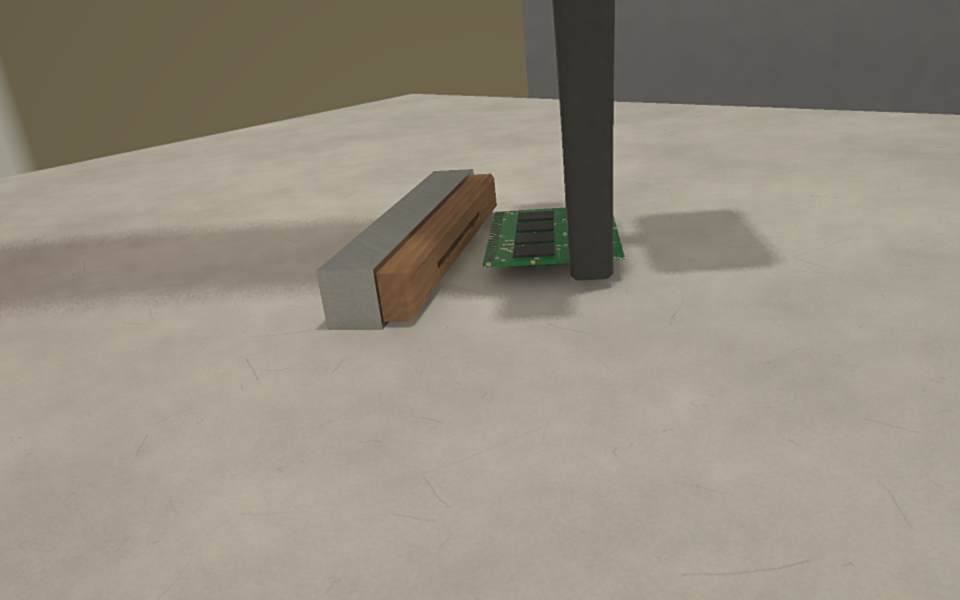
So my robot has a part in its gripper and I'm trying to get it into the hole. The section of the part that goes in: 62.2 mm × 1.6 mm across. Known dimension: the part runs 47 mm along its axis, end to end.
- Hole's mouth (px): x=461, y=237
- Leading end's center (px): x=489, y=236
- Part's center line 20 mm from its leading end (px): x=543, y=233
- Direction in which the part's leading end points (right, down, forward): [-0.99, 0.05, 0.11]
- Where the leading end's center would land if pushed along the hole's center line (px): x=461, y=237
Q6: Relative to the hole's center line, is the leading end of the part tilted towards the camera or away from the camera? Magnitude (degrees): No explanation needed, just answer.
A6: 8.2° towards
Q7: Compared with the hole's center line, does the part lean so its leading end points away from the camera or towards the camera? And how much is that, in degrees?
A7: 8.2° towards
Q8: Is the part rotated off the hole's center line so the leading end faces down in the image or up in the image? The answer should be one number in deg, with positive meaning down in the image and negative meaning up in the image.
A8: +1.7
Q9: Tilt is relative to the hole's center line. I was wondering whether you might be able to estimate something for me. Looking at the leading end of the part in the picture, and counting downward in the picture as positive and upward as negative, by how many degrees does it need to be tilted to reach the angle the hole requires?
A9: -1.7°
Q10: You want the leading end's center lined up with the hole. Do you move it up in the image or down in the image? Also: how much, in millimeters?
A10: 0.1 mm down
